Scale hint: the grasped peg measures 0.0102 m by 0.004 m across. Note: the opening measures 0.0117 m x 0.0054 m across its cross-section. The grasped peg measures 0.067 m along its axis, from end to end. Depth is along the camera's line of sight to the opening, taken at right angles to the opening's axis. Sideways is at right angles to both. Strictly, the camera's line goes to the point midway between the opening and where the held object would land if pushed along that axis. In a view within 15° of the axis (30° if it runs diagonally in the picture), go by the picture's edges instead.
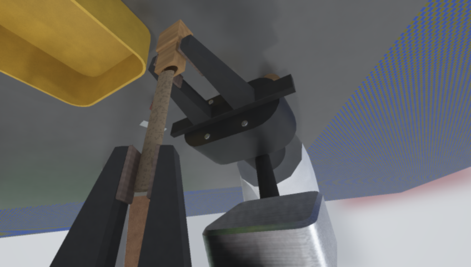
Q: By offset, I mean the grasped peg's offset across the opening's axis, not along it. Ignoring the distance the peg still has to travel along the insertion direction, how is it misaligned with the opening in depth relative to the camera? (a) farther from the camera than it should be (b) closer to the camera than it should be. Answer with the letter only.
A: a
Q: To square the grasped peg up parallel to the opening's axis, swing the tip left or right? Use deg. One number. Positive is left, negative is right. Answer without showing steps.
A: 0
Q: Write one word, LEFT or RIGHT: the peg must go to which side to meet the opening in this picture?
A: RIGHT
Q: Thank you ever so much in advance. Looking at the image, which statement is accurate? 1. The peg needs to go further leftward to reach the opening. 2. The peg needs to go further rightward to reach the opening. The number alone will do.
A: 2
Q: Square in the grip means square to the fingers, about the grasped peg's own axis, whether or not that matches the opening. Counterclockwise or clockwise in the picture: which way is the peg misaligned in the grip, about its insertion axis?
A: counterclockwise
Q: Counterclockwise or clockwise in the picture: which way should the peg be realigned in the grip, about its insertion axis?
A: clockwise
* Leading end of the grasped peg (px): [166, 73]
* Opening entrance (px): [169, 71]
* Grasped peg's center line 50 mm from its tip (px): [151, 152]
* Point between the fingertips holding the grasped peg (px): [149, 149]
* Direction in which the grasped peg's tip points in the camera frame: [-0.03, -0.86, 0.50]
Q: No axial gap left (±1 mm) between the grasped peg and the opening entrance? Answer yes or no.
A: Yes
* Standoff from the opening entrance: 0.2 mm
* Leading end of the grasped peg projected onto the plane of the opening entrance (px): [166, 73]
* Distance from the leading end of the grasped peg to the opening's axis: 2.5 mm
